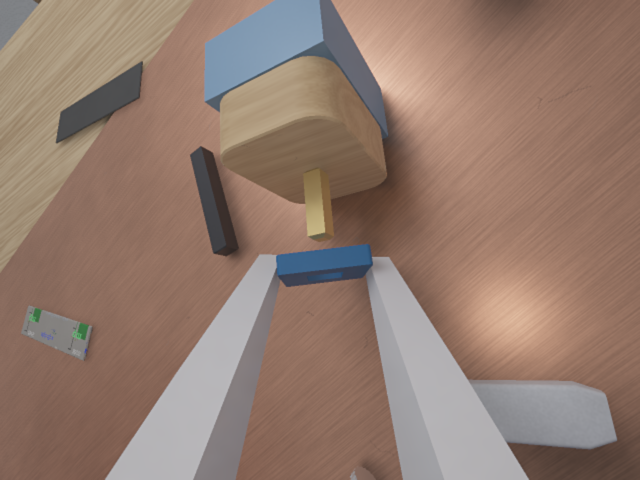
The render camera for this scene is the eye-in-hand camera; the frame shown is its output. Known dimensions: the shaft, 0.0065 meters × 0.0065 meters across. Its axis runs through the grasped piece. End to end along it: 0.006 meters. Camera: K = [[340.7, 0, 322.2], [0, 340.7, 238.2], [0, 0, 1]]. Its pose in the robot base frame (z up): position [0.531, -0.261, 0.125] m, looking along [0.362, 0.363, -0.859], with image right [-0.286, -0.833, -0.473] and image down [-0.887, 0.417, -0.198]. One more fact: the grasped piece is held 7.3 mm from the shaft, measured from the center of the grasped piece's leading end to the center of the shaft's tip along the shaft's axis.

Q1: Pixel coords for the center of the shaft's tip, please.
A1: x=321, y=239
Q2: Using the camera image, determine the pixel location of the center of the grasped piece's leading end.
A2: x=322, y=258
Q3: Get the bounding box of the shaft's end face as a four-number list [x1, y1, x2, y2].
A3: [313, 237, 329, 242]
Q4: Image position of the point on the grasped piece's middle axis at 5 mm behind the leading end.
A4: x=324, y=274
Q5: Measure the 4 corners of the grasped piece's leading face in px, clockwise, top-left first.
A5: x=275, y=254, x=370, y=243, x=360, y=261, x=285, y=270
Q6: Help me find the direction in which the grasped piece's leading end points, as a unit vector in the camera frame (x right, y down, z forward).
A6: [-0.12, -0.96, 0.26]
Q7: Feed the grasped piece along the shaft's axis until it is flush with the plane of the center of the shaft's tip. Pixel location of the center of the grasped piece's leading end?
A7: x=321, y=236
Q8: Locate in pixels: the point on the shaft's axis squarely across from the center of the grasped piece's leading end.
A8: x=323, y=261
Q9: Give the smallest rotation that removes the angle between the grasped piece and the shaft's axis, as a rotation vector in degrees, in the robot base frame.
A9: [0, 1, -2]
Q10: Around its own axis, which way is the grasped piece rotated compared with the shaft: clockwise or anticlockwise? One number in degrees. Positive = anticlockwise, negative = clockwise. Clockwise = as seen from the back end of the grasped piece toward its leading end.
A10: -29
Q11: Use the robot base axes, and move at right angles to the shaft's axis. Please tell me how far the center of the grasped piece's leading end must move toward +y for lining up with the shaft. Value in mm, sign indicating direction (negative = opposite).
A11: +2
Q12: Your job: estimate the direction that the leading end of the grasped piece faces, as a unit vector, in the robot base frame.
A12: [0.98, -0.21, 0.03]
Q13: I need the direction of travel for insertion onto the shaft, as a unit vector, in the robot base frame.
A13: [0.97, -0.24, 0.00]
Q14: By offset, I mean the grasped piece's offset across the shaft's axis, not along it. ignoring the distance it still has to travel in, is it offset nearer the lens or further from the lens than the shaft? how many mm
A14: nearer the lens, 4 mm
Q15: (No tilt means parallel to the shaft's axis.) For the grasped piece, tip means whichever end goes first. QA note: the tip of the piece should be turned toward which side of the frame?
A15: Right
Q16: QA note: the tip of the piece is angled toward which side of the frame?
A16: Left
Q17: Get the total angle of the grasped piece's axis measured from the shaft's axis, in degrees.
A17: 2°
